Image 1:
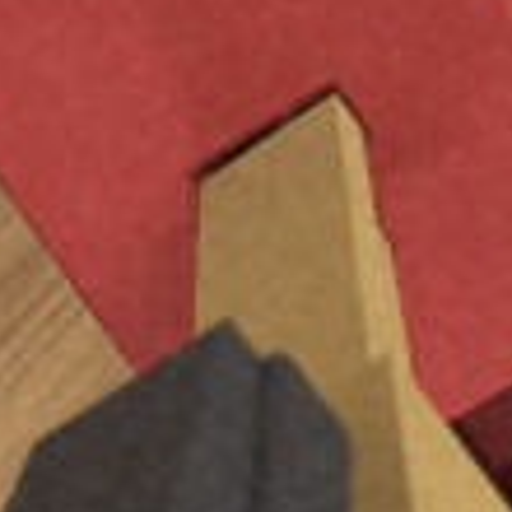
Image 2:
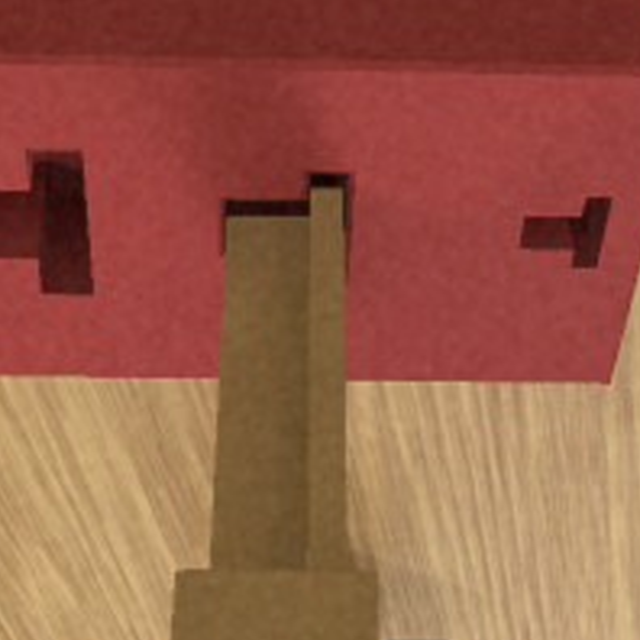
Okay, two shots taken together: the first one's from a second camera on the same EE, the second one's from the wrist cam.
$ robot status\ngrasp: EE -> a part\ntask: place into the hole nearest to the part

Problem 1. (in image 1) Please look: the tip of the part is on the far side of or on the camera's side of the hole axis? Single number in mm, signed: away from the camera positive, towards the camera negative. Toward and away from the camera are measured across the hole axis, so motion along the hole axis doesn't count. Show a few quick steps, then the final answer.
Image 1: tip at [314, 200], hole at [306, 203]
Image 2: tip at [284, 237], hole at [284, 229]
Let g be the gap along the axis, d the offset away from image 1's camera, and s the offset to the right in image 1
s ≈ 0.6 mm
In image 1 it looks -0.3 mm out along the axis: 0.34 g + 0.94 d = -0.3
In image 2 it looks 0.9 mm out along the axis: 0.59 g - 0.5 d + 0.64 s = 0.9
Solving: g = 0.5 mm, d = -0.5 mm
=> -0.5

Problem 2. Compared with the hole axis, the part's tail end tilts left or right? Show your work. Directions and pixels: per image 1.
Tip at [314, 200]
30 mm back along its center line: [328, 352]
If it were straight, that would be at [309, 349]
The difference has a component of 18.4 px right
At about 14.46 px/mm, that's 18.4 / 14.46 = 1.3 mm
Its tail end leans asin(1.3 / 30) = 2° that way, so its tip points left
=> Right
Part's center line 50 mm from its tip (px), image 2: [278, 565]
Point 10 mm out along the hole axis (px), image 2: [286, 284]
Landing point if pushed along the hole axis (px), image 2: [284, 234]
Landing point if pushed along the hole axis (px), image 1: [314, 198]

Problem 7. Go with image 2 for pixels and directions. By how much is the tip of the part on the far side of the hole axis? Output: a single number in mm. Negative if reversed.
0.8

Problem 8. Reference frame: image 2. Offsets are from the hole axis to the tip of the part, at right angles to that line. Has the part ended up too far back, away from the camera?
Yes
